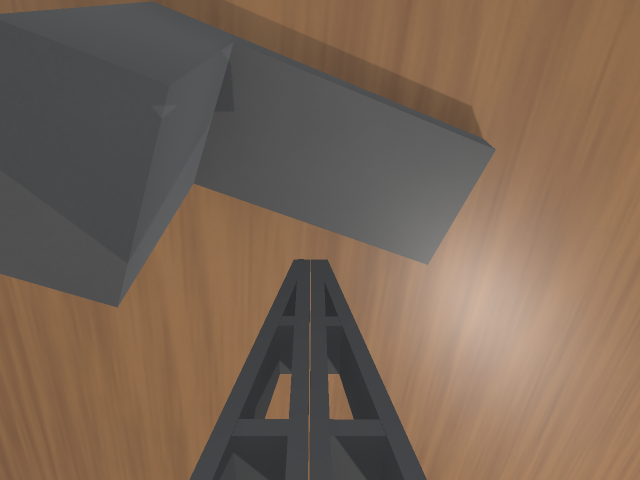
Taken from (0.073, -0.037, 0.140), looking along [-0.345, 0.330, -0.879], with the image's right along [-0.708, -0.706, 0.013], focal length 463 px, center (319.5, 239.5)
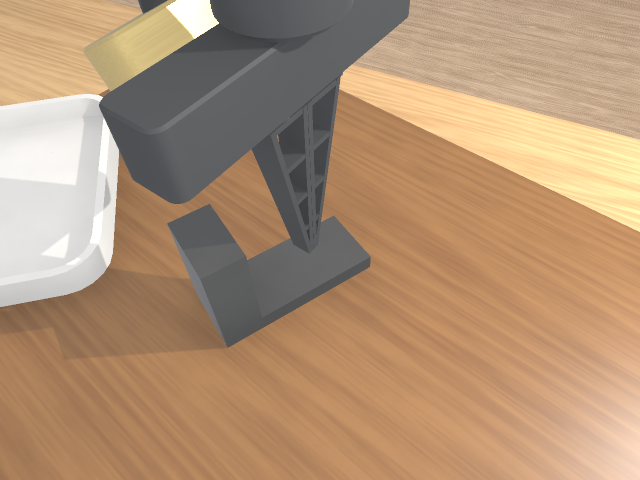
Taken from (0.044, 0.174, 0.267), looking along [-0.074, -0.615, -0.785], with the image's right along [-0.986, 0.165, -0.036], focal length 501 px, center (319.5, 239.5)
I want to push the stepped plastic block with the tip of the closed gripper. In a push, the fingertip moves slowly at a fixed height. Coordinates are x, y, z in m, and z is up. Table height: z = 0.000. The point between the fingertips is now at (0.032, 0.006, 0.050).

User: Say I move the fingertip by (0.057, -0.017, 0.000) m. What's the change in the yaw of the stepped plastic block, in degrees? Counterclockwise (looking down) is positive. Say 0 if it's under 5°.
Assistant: 17

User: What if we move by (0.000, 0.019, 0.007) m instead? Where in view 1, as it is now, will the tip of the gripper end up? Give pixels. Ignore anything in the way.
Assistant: (253, 345)

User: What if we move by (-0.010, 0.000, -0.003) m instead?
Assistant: (341, 295)

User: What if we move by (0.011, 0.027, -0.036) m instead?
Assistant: (226, 248)

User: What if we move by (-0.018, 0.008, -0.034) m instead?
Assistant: (335, 268)

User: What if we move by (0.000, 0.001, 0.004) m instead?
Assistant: (307, 292)

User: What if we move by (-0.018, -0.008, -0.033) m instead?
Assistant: (371, 237)

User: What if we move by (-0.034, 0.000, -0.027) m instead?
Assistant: (390, 296)
